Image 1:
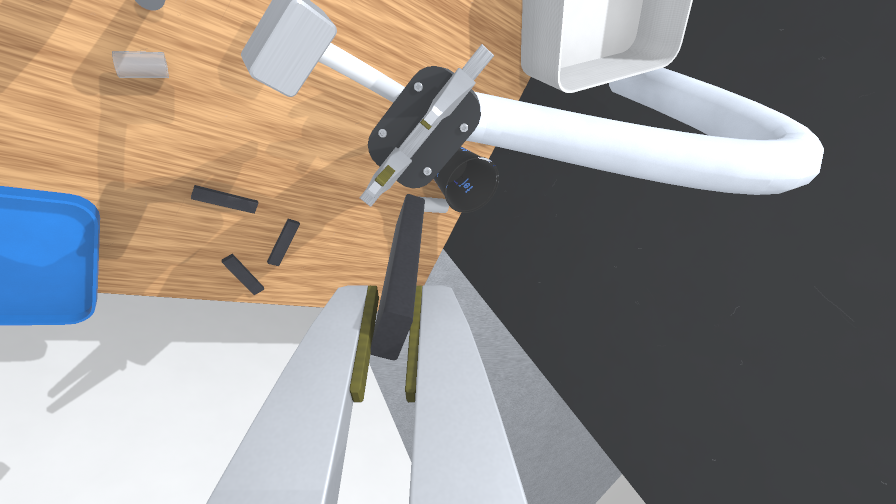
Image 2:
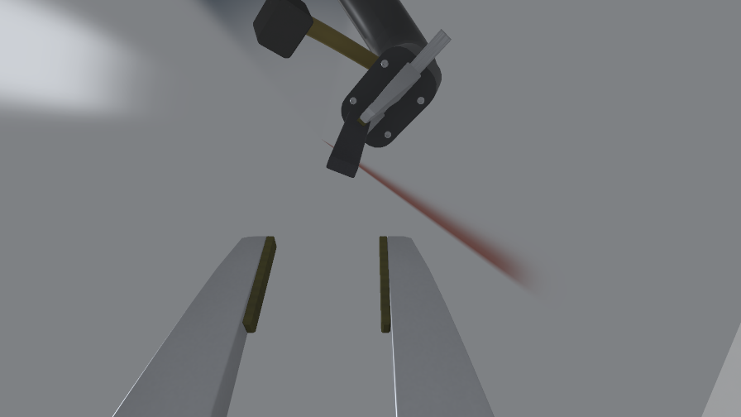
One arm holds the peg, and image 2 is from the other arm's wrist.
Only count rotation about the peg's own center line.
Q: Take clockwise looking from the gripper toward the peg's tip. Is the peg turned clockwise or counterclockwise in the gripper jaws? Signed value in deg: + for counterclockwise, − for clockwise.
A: -19
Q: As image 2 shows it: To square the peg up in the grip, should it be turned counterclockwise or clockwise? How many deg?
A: 19 degrees clockwise
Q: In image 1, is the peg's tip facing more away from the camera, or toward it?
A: away
